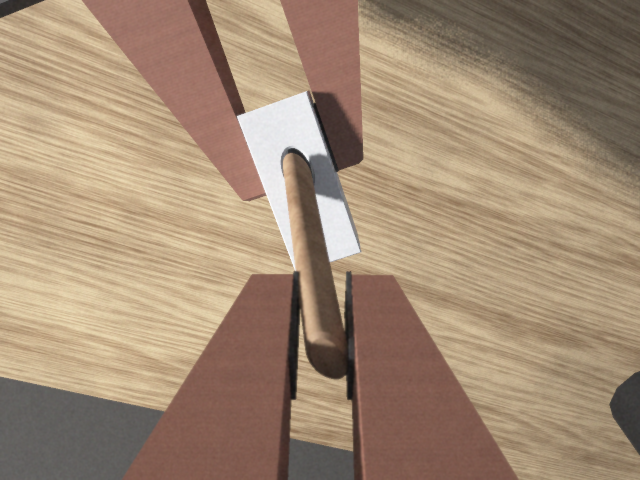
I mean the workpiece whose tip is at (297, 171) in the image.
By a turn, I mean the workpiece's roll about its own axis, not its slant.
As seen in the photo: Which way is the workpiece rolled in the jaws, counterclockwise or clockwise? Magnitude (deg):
counterclockwise, 22 degrees
